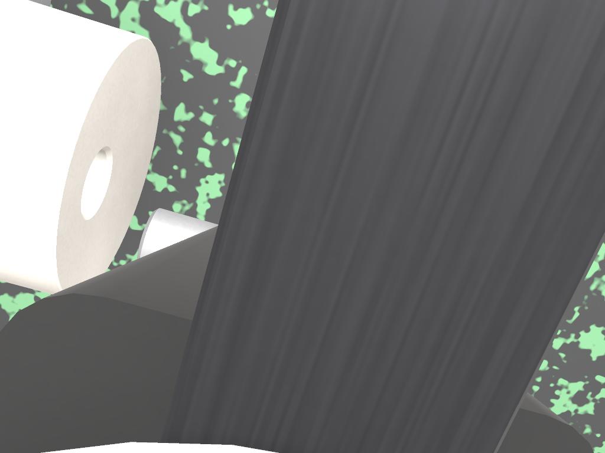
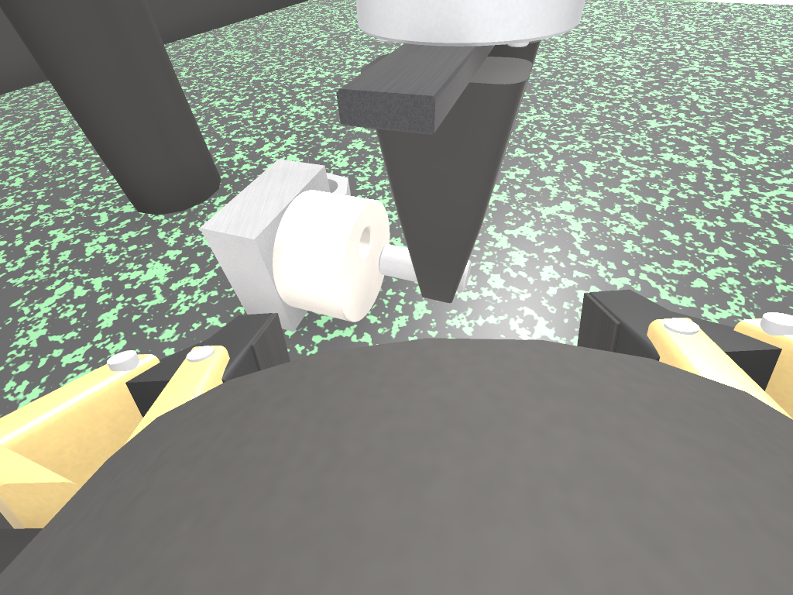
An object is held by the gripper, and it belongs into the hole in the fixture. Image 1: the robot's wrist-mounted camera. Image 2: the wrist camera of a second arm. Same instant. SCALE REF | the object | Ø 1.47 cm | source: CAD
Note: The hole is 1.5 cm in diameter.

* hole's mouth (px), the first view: [97, 183]
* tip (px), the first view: [147, 237]
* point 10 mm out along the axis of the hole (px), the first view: [142, 196]
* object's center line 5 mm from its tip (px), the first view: [168, 243]
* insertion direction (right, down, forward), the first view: [-0.96, -0.28, -0.09]
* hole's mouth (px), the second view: [366, 242]
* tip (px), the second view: [383, 259]
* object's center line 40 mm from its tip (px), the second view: [467, 276]
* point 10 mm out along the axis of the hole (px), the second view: [384, 246]
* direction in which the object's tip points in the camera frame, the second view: [-0.94, -0.22, 0.26]
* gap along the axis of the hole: 0.0130 m
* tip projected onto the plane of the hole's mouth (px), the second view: [358, 254]
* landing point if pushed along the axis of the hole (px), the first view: [90, 222]

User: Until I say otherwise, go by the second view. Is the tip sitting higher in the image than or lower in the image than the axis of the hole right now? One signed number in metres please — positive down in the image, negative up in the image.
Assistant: +0.0062

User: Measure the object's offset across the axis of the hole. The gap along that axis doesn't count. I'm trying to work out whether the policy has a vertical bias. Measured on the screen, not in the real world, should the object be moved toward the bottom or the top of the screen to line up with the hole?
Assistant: Top

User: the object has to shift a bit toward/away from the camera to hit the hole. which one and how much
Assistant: away, 7.0 mm

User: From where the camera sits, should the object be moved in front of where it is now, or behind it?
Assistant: behind
